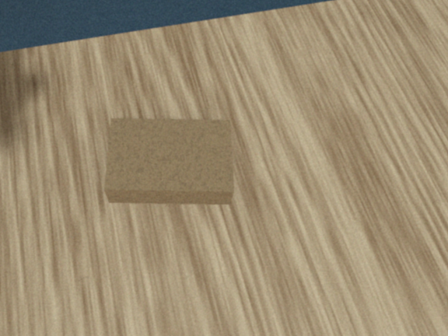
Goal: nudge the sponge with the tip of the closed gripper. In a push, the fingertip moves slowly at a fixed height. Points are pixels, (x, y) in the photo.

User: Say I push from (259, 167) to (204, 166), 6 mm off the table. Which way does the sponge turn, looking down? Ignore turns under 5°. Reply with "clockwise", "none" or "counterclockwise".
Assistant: none
